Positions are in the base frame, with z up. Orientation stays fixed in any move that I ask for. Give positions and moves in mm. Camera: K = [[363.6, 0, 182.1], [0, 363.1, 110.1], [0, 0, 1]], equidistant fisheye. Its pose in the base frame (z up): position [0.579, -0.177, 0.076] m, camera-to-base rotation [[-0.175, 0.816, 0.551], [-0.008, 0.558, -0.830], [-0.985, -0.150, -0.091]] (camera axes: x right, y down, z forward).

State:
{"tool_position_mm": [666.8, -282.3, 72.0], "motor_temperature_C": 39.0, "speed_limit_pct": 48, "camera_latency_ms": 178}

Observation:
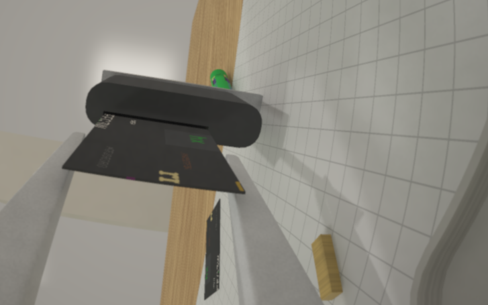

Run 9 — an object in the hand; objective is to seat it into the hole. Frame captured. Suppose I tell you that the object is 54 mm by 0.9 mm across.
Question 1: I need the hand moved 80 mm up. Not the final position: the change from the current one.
[0.0, 0.0, 80.0]
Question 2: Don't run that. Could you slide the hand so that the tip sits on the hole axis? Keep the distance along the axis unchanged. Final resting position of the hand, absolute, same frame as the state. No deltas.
[666.9, -282.3, 72.1]
